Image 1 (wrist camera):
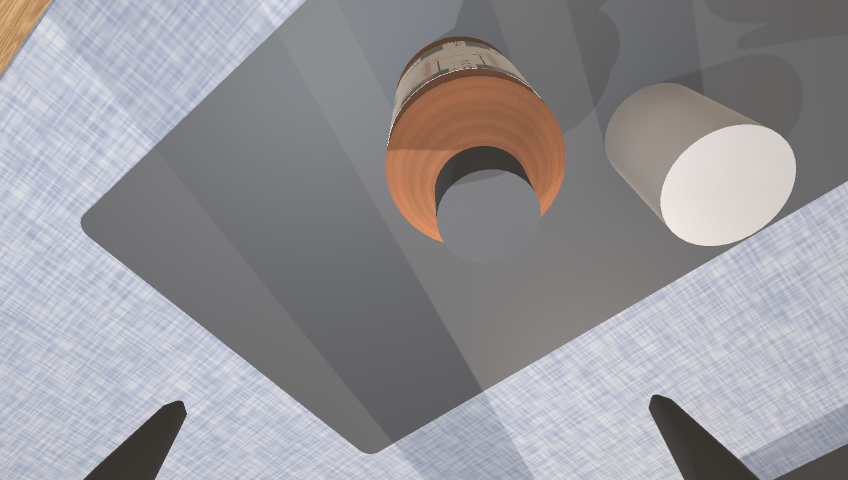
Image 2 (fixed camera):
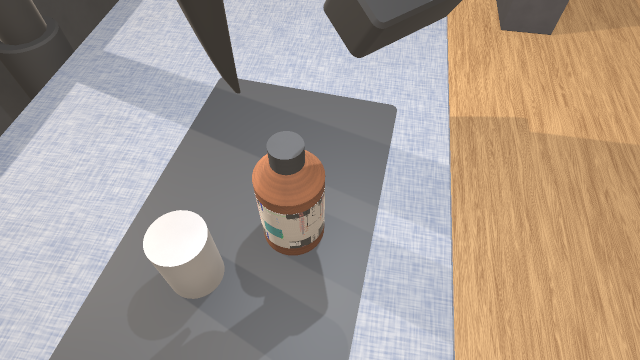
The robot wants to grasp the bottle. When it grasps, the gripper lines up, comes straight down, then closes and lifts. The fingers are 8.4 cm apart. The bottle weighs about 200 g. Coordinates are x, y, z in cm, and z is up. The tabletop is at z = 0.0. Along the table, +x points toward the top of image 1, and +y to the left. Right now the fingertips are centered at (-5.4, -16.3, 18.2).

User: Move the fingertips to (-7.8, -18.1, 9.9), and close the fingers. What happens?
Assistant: The fingers miss it, and close on air.
